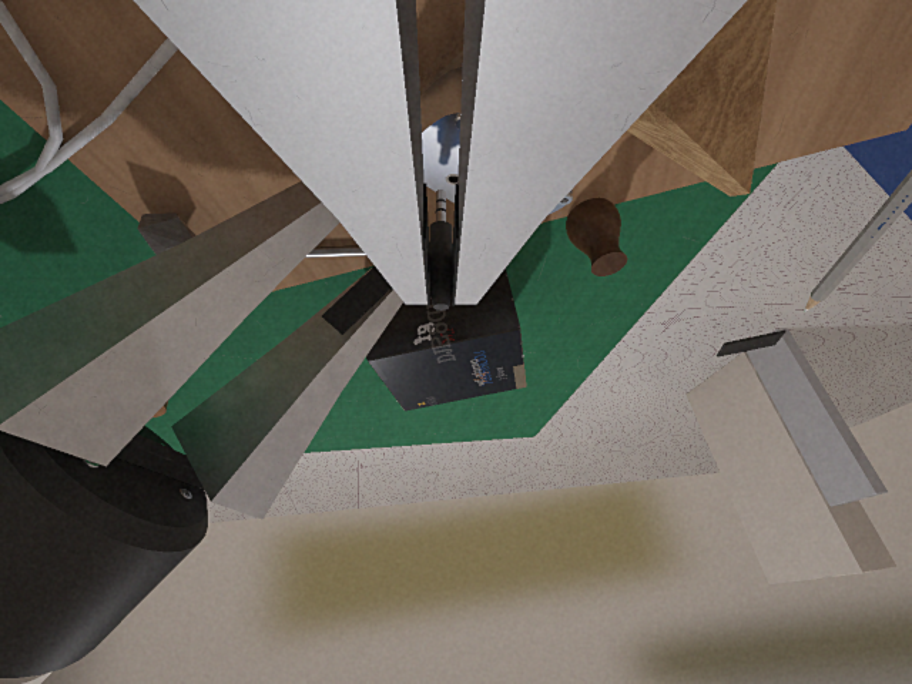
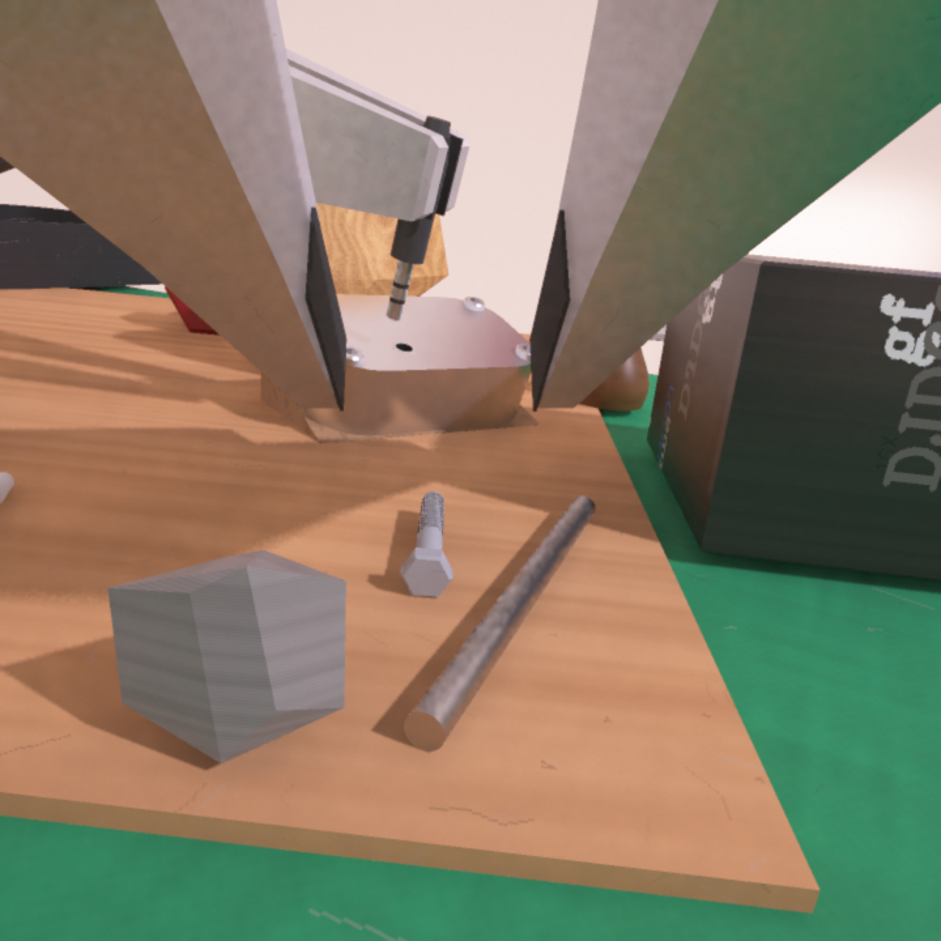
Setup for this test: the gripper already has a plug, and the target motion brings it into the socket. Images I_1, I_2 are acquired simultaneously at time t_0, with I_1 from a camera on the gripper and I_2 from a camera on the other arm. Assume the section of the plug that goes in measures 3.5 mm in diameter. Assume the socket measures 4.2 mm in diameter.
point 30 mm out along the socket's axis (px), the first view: (446, 256)
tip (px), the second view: (393, 319)
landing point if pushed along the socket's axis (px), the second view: (386, 348)
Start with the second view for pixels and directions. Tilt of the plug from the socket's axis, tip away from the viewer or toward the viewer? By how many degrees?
5° toward
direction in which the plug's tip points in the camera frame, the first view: [-0.01, -0.95, 0.33]
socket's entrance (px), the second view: (404, 347)
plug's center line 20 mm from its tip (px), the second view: (413, 230)
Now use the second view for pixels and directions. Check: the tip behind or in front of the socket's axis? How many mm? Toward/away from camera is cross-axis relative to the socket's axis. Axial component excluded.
2.8 mm in front
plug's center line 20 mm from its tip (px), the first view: (441, 243)
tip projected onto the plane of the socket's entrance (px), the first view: (442, 173)
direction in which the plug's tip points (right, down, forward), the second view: [-0.26, 0.85, 0.47]
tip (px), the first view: (440, 191)
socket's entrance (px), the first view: (454, 179)
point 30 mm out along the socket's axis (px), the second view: (433, 221)
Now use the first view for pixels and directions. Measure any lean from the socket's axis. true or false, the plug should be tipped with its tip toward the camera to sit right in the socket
true
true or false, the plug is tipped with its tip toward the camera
false
